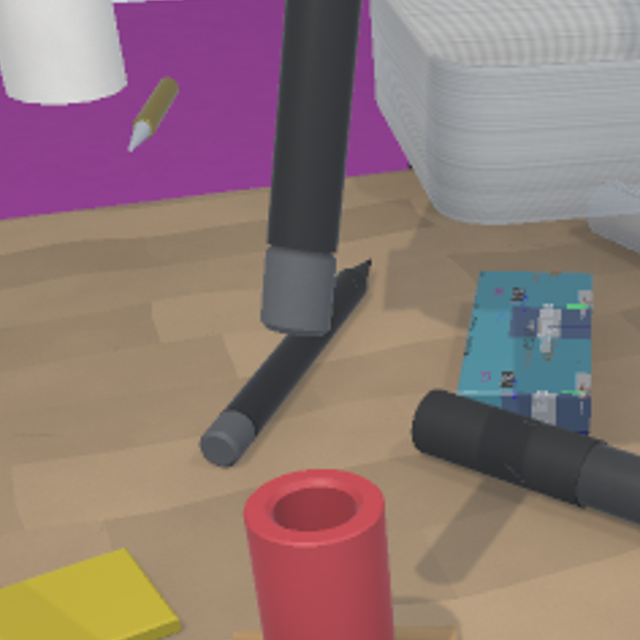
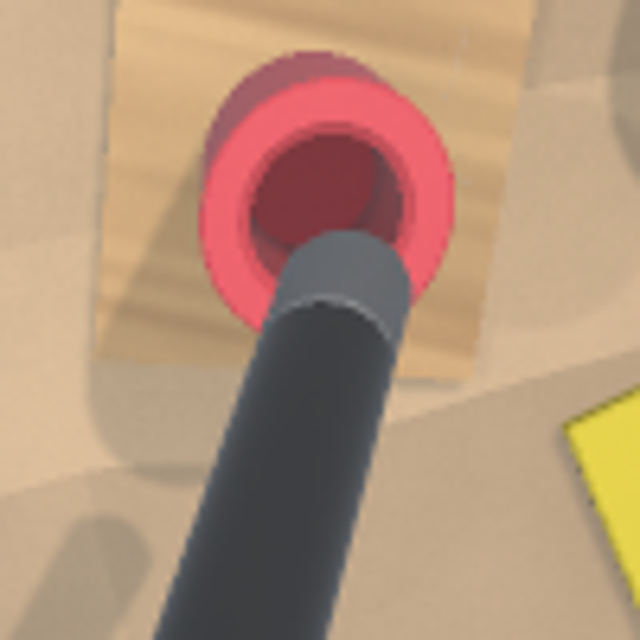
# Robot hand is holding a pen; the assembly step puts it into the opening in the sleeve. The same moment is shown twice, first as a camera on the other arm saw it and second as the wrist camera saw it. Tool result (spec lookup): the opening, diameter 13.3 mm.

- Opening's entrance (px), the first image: (314, 504)
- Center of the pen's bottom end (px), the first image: (294, 331)
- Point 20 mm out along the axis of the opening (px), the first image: (300, 390)
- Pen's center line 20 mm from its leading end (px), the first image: (307, 186)
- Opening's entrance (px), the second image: (326, 218)
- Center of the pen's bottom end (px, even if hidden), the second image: (345, 289)
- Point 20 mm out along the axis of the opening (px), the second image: (340, 251)
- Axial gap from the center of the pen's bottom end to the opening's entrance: 29 mm
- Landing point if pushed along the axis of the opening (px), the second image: (324, 235)
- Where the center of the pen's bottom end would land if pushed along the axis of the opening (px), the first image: (314, 499)
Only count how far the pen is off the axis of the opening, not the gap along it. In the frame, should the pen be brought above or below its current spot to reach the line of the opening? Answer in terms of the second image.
Above
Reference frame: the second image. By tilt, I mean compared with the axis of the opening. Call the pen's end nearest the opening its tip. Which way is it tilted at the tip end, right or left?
right
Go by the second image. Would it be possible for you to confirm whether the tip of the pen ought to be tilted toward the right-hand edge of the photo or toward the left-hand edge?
It ought to be tilted toward the left-hand edge.
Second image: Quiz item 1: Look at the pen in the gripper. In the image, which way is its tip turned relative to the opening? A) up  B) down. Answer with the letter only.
A
